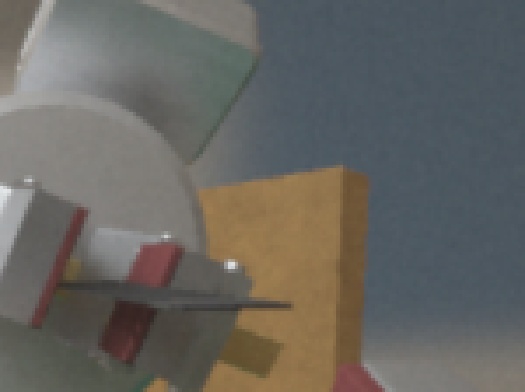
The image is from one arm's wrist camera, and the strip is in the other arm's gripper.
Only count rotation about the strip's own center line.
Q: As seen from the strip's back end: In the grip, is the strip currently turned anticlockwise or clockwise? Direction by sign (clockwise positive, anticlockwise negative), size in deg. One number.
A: +21
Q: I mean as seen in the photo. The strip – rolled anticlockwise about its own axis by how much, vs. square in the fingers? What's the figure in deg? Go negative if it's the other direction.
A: +21
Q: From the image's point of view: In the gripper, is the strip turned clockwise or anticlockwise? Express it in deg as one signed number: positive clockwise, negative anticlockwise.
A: -21
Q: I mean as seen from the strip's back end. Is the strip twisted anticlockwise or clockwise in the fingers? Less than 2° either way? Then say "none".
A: Clockwise
